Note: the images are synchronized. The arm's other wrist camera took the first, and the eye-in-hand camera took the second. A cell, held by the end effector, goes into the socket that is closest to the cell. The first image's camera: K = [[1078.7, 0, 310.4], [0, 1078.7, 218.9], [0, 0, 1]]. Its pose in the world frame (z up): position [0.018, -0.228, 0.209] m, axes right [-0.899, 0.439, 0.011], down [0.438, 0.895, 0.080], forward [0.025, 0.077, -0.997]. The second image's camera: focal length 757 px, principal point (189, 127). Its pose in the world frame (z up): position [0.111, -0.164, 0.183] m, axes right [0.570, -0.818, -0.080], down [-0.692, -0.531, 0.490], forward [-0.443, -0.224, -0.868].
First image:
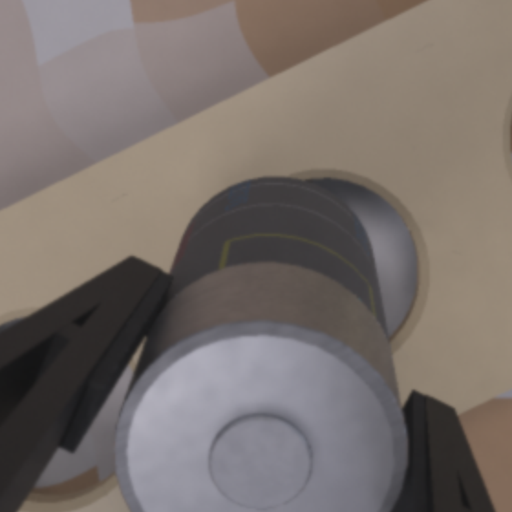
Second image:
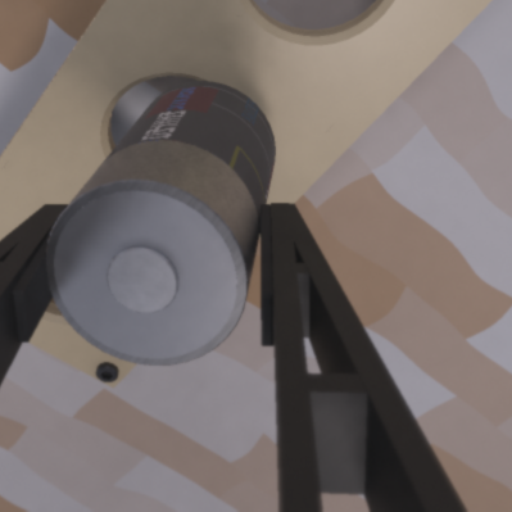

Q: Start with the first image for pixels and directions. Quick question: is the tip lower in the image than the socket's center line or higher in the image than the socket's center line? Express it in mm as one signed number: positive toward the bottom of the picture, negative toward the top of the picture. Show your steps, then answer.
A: Tip at (275, 272), socket at (323, 275)
Gap along the axis ≈ 7.6 mm
Pushed straight in, it lands at (276, 266)
Its miss has a component of 8.9 px toward the top of the picture
Scale that way ≈ 5.76 px/mm
Offset = 8.9 / 5.76 = 1.5 mm
Final answer: -1.5
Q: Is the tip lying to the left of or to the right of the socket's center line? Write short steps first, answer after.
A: Tip at (275, 272), socket at (323, 275)
Gap along the axis ≈ 7.6 mm
Pushed straight in, it lands at (276, 266)
Its miss has a component of 47.2 px to the left
Scale that way ≈ 5.8 px/mm
Offset = 47.2 / 5.8 = 8.1 mm
Final answer: left
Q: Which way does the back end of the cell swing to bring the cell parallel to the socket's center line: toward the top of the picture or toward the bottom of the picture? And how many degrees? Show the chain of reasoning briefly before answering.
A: Tip at (275, 272)
50 mm back along its center line: (264, 412)
If it were straight, that would be at (266, 325)
The difference has a component of 89.0 px toward the bottom of the picture
At about 8.2 px/mm, that's 89.0 / 8.2 = 10.9 mm
Its back end leans asin(10.9 / 50) = 13° that way, so its tip points toward the top of the picture
Final answer: up, 13°
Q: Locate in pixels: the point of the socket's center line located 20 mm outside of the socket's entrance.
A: (326, 292)
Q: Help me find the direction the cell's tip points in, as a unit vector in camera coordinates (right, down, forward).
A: [0.00, -0.29, 0.96]
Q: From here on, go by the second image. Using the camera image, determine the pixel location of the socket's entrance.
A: (174, 140)
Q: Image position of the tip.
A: (205, 148)
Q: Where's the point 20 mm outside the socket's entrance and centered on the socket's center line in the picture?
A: (165, 186)
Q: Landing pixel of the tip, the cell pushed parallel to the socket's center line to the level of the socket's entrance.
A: (207, 132)
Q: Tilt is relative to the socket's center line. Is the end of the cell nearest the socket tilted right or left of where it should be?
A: right
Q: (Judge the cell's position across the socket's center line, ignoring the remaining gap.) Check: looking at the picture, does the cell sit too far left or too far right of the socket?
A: Too far right
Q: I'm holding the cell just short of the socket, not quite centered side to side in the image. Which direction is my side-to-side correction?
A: Leftward.
